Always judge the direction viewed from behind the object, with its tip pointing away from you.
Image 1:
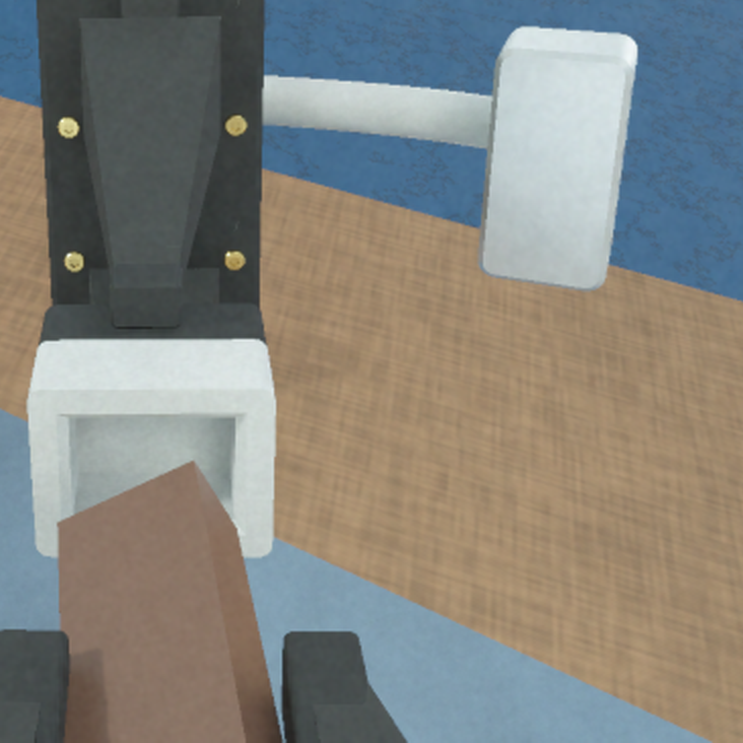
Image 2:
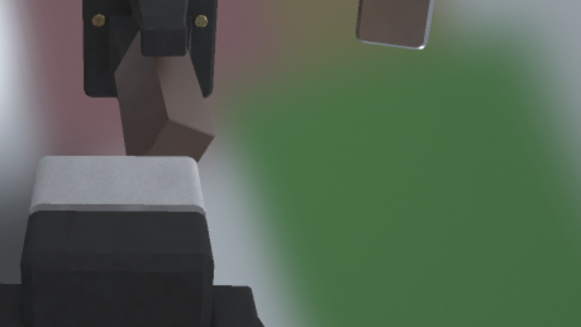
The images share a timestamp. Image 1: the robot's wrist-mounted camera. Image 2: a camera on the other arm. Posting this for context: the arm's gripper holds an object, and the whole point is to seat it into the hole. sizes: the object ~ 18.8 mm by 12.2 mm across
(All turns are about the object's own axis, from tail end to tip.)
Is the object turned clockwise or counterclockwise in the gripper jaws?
Counterclockwise
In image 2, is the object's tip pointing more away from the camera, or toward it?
Toward
